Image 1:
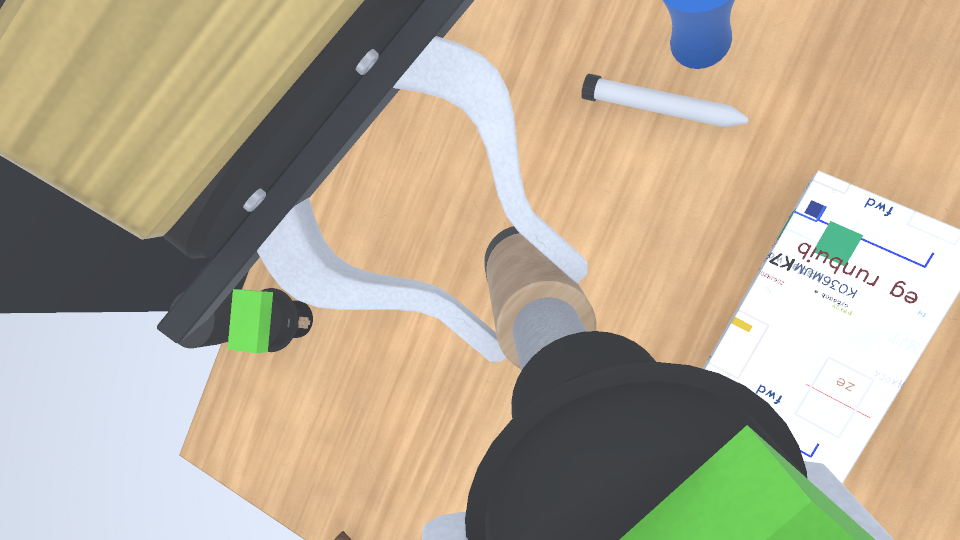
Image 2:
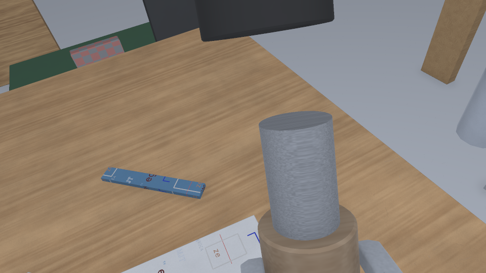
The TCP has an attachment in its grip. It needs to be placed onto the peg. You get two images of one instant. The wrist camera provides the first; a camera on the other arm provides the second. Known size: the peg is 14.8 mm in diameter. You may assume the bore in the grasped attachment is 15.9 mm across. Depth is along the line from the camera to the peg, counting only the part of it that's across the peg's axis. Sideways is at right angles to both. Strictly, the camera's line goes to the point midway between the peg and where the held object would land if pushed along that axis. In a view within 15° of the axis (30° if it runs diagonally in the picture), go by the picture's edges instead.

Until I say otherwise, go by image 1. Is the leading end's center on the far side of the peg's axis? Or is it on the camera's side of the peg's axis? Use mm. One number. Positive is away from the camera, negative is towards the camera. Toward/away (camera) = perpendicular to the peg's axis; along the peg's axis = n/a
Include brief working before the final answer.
Image 1: leading end at [588, 402], peg at [565, 378]
Image 2: leading end at [266, 31], peg at [294, 119]
Let g be the gap along the axis, d the offset away from image 1's camera, and s the offset to the right in image 1
s ≈ 2.2 mm
In image 1 it looks 4.5 mm out along the axis: 0.47 g + 0.88 d - 0.02 s = 4.5
In image 2 it looks 16.3 mm out along the axis: 0.97 g + 0.23 d + 0.07 s = 16.3
Solving: g = 17.7 mm, d = -4.3 mm
So: -4.3
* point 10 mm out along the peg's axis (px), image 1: [575, 406]
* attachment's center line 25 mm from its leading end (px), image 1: [633, 511]
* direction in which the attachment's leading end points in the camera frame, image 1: [-0.04, -0.29, 0.96]
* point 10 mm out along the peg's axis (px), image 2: [289, 70]
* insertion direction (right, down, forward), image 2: [0.15, 0.95, 0.27]
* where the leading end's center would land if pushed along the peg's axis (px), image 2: [278, 126]
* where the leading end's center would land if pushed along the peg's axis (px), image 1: [568, 354]
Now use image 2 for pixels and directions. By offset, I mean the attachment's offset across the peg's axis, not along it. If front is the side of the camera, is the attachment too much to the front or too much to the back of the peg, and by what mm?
Too much to the front, 3.5 mm.
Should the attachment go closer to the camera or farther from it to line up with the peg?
Farther
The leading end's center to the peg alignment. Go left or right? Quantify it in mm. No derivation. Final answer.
right, 3.3 mm
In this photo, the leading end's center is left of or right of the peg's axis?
left
